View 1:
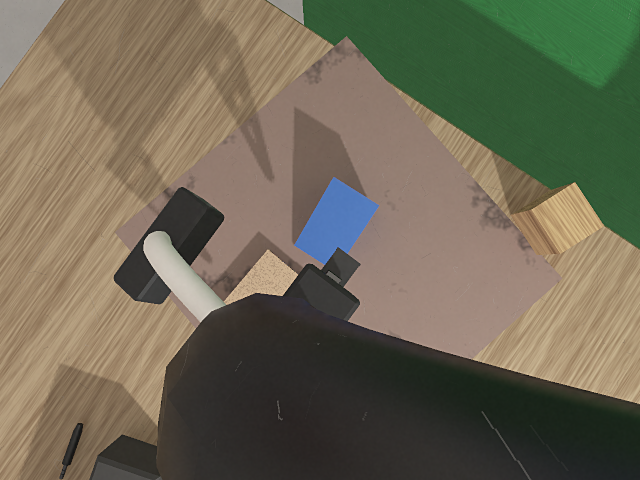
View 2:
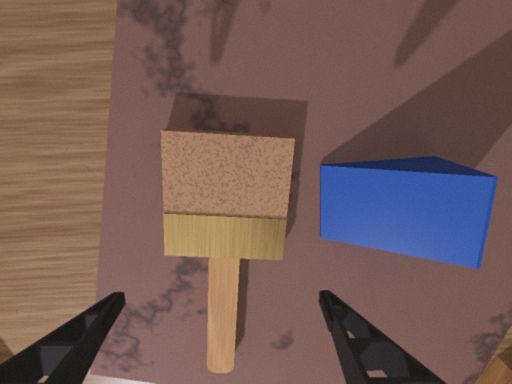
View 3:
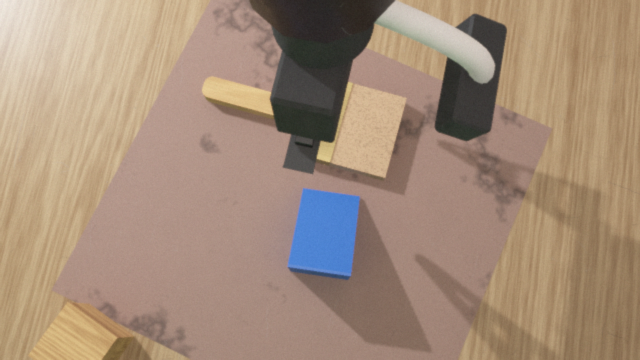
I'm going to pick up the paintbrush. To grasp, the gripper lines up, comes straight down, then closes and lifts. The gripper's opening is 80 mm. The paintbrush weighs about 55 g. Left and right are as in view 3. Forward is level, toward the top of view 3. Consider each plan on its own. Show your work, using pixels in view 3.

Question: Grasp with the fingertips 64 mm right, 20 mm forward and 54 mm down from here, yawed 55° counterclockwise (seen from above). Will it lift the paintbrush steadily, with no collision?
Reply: Open fingertips: (367, 64) and (435, 134)
Their height above the table: 7 mm
Way in: clear.
The fingers overlap it by 5 mm from their tips.
They meet a corner or a slope.
That's too steep for friction to hold.
Answer: No.

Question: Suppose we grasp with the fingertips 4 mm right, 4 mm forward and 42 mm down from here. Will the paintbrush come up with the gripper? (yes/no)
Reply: Open fingertips: (315, 160) and (338, 66)
Their height above the table: 20 mm
Way in: clear.
Between the pads: nothing. They close 7 mm short of it.
Answer: no
